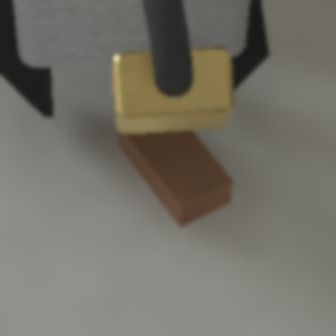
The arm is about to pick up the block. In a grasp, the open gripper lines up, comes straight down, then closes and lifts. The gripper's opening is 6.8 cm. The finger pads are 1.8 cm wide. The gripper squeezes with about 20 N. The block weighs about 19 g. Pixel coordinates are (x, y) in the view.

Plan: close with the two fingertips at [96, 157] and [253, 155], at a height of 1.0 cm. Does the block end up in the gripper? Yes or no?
Yes
